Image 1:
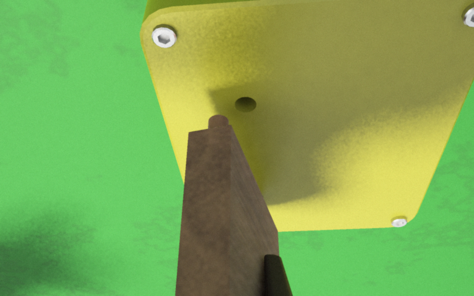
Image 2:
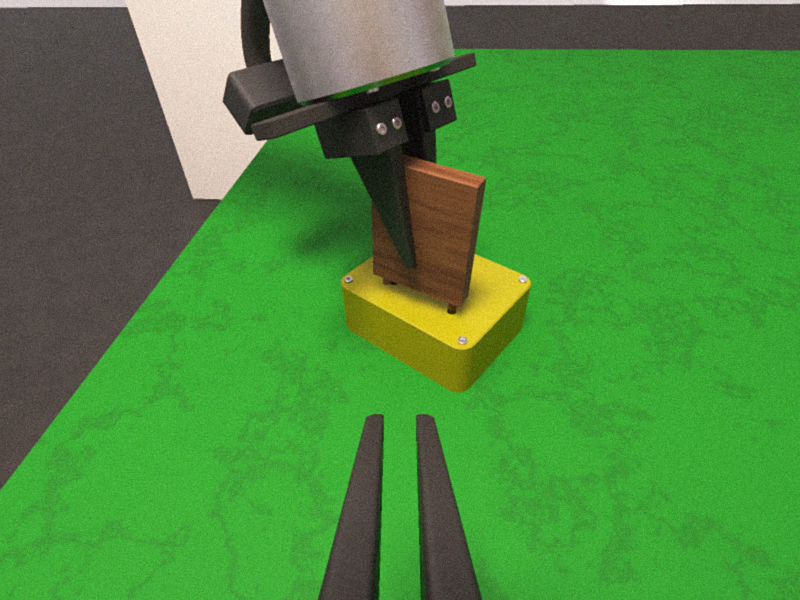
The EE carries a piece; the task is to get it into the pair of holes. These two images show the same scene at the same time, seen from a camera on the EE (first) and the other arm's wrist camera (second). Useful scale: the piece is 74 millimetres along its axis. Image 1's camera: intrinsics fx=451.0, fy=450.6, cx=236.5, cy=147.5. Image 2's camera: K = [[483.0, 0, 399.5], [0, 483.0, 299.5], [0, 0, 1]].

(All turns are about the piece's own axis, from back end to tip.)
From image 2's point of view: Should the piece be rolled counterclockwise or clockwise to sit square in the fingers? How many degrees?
Clockwise, 15.1°
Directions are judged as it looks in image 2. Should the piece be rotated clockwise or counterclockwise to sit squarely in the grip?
Clockwise
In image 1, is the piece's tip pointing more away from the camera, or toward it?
Away
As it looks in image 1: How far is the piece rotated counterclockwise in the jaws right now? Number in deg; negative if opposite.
+15.1
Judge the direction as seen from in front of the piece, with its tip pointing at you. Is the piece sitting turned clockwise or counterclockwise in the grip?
Clockwise
